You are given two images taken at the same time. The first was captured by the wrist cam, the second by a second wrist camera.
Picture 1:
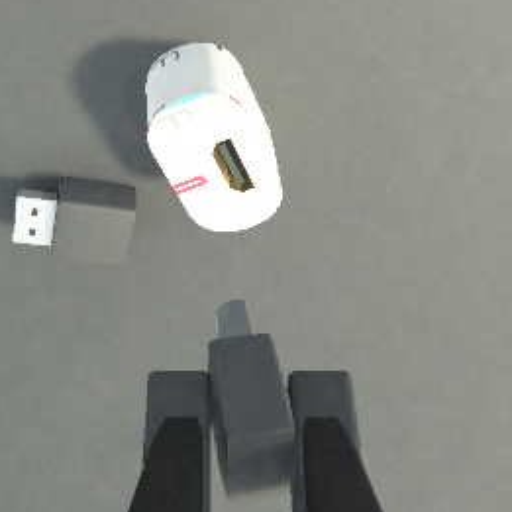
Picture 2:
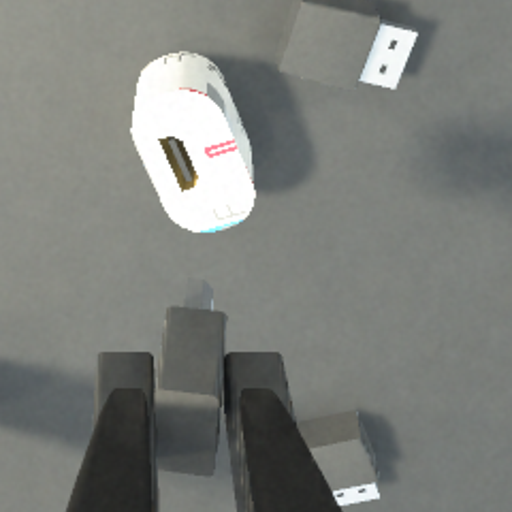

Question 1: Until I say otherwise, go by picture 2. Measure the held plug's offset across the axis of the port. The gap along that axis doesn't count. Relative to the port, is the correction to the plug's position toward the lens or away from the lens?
Toward the lens
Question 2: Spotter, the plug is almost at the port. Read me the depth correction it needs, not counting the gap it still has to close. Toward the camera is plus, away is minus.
+1.7 mm
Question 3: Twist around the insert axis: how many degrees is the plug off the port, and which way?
22°, clockwise
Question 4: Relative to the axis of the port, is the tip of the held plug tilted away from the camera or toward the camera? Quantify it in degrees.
Toward, 2°
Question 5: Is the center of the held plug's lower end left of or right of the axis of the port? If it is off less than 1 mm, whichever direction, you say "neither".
Right
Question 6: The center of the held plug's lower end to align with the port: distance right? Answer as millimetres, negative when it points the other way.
-4.5
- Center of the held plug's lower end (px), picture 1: [228, 328]
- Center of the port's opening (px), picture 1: [231, 167]
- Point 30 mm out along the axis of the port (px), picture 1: [247, 275]
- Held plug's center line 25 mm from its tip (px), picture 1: [258, 459]
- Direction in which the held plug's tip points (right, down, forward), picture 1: [-0.15, -0.67, 0.73]
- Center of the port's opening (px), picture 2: [180, 162]
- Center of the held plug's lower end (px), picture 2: [200, 308]
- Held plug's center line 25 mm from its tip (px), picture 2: [185, 427]
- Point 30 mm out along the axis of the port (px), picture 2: [176, 251]
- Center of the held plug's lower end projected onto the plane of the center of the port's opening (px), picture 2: [201, 170]
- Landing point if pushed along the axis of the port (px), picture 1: [209, 162]
